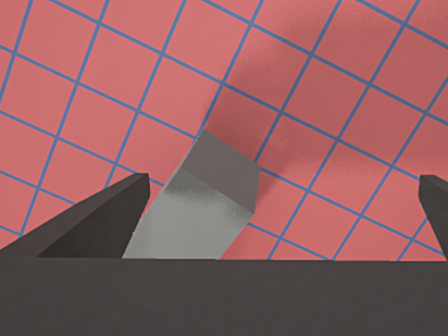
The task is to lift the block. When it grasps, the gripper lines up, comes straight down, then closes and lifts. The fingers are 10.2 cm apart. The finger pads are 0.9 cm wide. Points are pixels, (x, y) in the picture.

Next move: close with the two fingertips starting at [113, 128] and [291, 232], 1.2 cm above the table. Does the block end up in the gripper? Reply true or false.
true
